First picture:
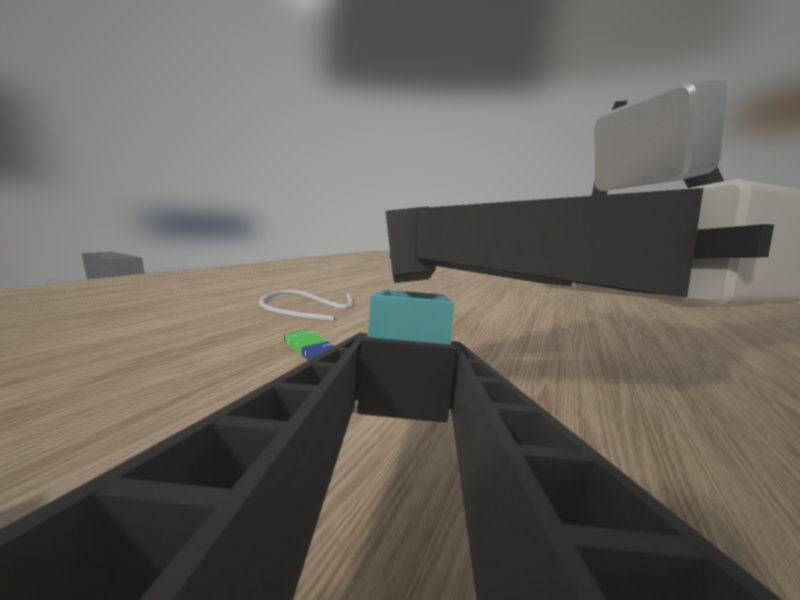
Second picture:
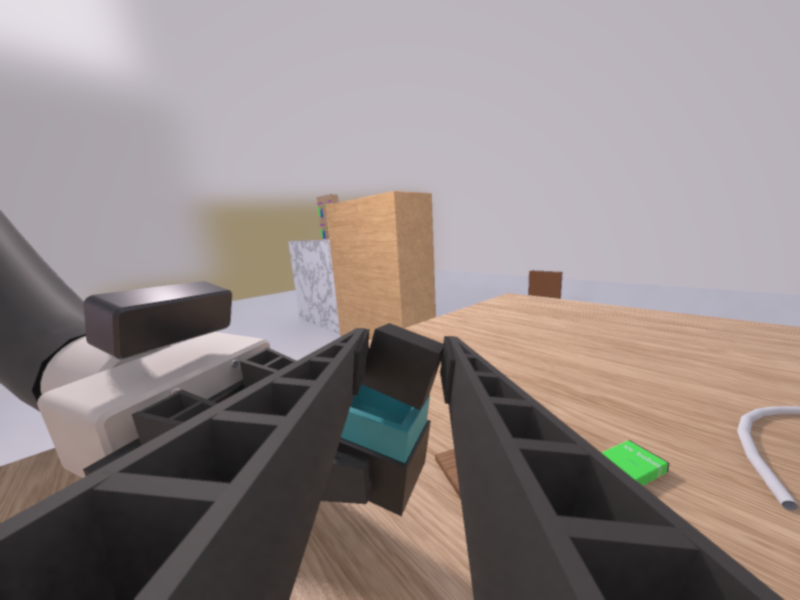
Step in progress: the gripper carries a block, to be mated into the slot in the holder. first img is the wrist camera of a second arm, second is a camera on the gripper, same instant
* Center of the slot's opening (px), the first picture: (412, 294)
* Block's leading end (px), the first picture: (412, 277)
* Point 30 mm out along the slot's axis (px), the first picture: (420, 212)
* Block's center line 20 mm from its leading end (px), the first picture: (407, 227)
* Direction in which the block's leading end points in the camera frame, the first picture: [0.11, 0.99, -0.04]
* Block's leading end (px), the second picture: (395, 389)
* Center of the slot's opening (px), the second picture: (378, 398)
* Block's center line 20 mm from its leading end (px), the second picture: (409, 344)
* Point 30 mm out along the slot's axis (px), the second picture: (383, 331)
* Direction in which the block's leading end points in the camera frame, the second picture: [-0.29, 0.94, 0.18]
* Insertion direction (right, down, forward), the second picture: [-0.09, 0.94, 0.32]
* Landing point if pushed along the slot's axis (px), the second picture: (394, 402)
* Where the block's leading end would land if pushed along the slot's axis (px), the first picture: (411, 293)

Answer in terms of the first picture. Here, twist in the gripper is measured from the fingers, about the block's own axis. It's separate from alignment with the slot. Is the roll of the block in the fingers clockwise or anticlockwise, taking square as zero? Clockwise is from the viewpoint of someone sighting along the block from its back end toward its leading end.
Clockwise

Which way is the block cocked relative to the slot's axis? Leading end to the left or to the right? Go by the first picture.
Right

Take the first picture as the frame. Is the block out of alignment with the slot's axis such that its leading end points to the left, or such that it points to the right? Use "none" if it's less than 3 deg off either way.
Right

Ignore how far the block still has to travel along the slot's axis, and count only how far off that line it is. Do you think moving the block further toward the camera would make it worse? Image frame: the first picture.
No

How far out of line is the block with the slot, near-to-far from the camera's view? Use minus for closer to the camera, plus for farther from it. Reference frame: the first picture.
+7 mm

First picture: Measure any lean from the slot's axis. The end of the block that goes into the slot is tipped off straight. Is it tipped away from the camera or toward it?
toward

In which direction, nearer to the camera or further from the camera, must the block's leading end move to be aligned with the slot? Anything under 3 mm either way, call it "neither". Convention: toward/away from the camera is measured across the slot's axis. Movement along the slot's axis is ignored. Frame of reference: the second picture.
neither

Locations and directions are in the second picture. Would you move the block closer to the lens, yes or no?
No
